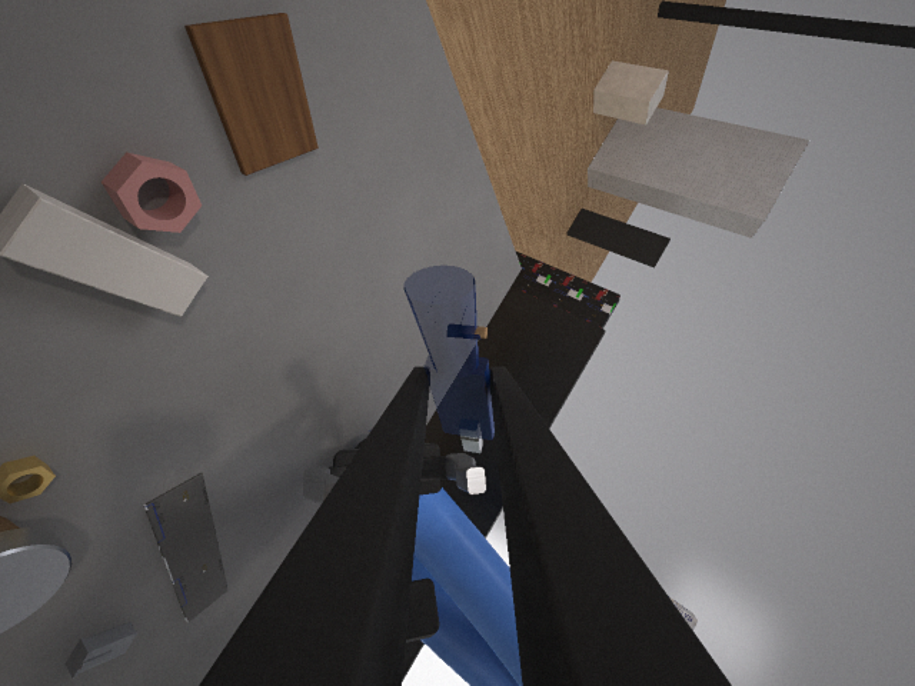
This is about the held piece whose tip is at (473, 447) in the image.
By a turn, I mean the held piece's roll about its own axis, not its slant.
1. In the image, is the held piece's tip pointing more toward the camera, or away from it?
away
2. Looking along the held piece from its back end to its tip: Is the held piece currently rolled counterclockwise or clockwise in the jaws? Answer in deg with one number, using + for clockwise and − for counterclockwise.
14
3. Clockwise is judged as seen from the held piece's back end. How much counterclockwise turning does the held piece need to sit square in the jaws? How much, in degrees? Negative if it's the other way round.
14
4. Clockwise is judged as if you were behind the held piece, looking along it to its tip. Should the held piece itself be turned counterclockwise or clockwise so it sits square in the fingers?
counterclockwise
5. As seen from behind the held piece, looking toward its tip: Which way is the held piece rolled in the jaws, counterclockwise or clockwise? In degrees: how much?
clockwise, 14°
